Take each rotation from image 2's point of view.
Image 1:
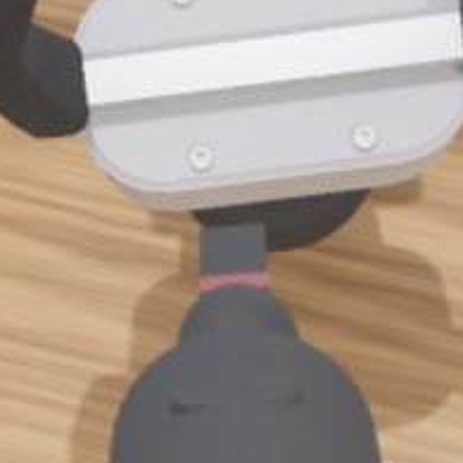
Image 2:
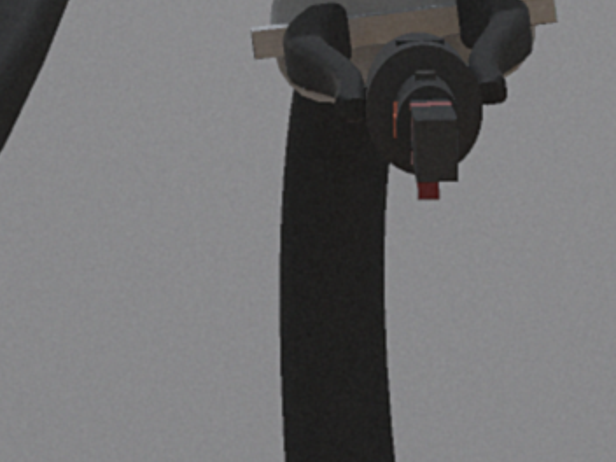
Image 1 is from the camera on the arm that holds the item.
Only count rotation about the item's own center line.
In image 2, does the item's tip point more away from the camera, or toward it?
toward
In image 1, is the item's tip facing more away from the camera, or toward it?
away
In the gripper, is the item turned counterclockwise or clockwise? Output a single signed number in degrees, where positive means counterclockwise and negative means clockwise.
-6
